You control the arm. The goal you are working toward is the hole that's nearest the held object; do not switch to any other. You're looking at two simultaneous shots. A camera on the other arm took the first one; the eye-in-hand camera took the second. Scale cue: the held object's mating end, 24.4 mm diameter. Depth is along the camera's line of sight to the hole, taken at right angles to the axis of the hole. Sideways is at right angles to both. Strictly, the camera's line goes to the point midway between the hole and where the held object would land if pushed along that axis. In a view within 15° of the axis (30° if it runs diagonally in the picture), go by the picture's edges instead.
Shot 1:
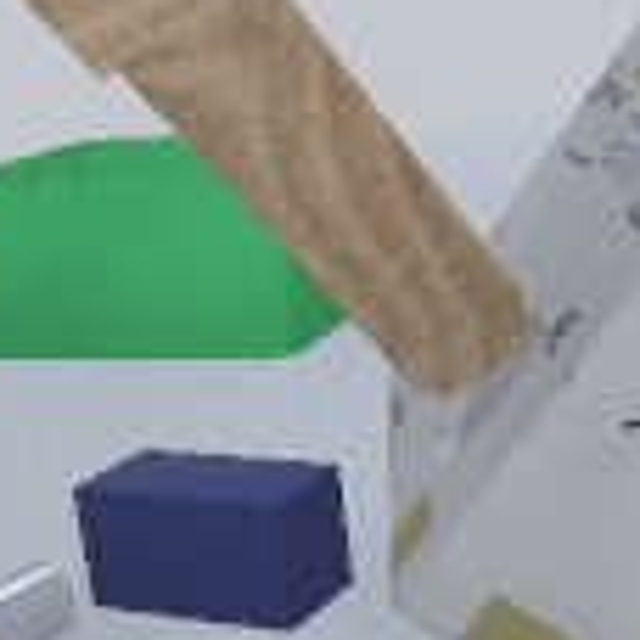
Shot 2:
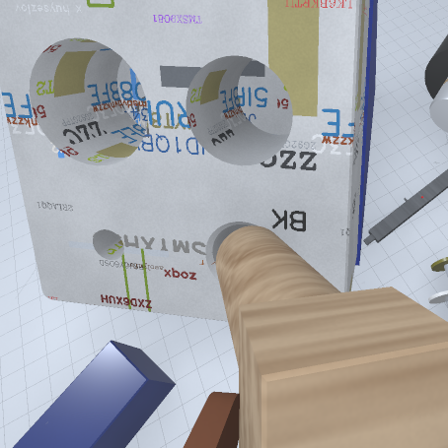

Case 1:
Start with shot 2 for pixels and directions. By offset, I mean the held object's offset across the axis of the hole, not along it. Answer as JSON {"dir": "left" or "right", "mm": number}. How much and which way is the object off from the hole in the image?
{"dir": "right", "mm": 2.4}
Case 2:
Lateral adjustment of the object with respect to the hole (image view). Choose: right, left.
Left
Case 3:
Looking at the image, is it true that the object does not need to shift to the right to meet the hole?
Yes
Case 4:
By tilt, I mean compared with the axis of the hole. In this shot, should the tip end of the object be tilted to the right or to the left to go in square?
It should be tilted to the right.
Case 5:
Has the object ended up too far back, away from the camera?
No
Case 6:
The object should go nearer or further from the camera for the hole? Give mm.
Further, 8.9 mm.
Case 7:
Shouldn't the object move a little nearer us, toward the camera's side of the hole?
No
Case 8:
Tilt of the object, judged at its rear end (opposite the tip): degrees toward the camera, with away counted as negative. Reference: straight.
29°
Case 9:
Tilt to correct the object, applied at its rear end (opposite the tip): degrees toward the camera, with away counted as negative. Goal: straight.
-29°
